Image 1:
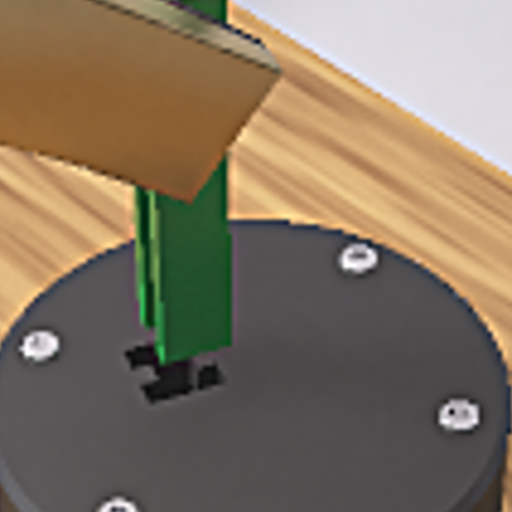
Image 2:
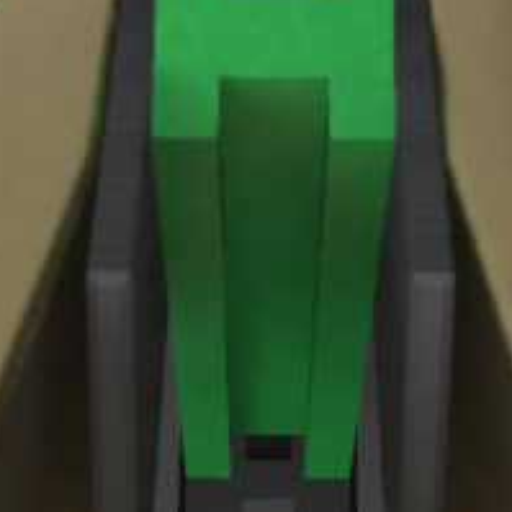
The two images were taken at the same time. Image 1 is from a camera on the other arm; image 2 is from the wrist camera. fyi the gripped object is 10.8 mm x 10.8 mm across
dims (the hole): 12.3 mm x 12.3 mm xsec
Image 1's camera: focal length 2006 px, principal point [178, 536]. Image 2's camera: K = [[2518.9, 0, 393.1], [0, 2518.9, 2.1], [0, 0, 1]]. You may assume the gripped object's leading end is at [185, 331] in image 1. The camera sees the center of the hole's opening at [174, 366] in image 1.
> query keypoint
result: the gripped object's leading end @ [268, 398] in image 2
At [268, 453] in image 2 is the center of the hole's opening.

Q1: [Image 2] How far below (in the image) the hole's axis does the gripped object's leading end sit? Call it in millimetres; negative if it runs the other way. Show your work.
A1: Leading end at [268, 398], hole at [268, 453]
Gap along the axis ≈ 6.5 mm
Pushed straight in, it lands at [268, 423]
Its miss has a component of 29.6 px toward the top of the picture
Scale that way ≈ 14.1 px/mm
Offset = 29.6 / 14.1 = 2.1 mm
Answer: -2.1
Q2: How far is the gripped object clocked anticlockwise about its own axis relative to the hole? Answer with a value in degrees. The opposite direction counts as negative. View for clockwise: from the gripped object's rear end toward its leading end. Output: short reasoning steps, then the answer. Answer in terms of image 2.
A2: Across its leading end, its midline runs from [188, 398] to [348, 399]
Matched to the hole, that would run from [188, 398] to [348, 399]
So it's rolled about 0°
Answer: 0
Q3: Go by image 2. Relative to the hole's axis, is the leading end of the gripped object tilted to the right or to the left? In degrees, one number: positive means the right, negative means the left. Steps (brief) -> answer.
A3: Leading end at [268, 398]
50 mm back along its center line: [273, 121]
If it were straight, that would be at [271, 124]
The difference has a component of 1.9 px to the right
At about 20.23 px/mm, that's 1.9 / 20.23 = 0.1 mm
Its rear end leans asin(0.1 / 50) = 0° that way
Answer: 0
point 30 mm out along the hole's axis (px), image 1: [166, 211]
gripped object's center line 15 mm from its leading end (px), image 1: [182, 254]
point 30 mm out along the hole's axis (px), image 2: [269, 325]
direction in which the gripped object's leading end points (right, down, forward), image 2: [-0.05, 0.42, 0.91]
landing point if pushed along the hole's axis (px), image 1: [187, 362]
